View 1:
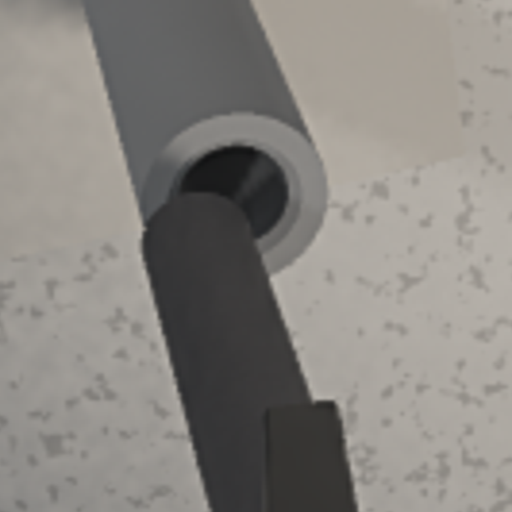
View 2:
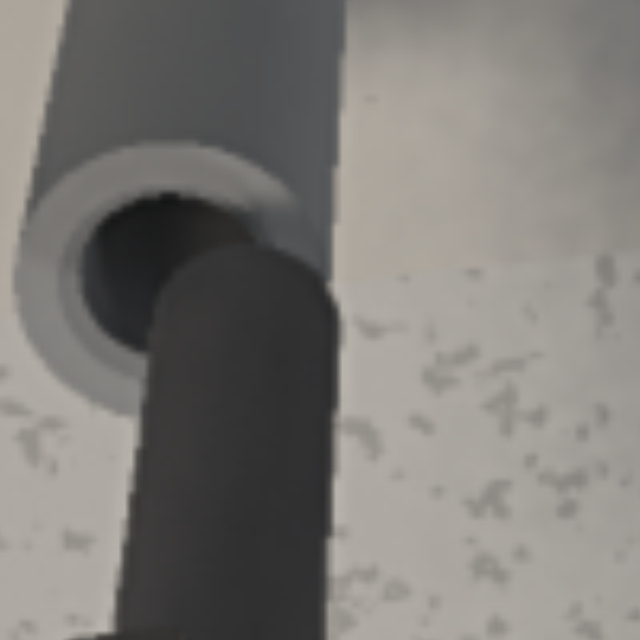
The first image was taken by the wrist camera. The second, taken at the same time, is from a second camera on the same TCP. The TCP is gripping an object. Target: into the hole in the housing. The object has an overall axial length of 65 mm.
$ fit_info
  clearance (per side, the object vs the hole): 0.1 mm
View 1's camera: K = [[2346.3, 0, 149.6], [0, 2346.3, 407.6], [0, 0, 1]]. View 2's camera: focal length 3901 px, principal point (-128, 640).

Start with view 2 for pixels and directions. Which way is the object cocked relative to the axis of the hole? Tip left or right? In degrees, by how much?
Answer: 0°
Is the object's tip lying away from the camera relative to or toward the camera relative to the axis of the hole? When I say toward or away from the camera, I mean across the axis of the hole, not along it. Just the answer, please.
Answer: toward
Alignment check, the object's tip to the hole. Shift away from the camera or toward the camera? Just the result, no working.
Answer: away
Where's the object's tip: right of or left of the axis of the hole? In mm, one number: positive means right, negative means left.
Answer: 3.8
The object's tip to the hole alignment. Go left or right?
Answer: left
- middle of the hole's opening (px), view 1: (234, 201)
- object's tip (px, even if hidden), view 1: (194, 237)
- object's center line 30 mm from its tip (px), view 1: (256, 435)
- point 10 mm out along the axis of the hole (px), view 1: (255, 258)
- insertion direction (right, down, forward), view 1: [-0.12, -0.51, 0.85]
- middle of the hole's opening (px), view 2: (170, 286)
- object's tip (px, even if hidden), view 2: (247, 318)
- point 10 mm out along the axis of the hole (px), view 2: (157, 387)
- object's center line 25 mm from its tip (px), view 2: (221, 600)
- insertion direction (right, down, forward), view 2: [0.12, -0.54, 0.83]
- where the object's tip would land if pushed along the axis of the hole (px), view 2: (251, 276)
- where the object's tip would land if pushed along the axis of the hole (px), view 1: (187, 213)
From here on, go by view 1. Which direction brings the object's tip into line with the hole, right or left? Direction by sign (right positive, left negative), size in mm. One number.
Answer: 3.9
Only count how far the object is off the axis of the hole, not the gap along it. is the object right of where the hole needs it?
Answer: no
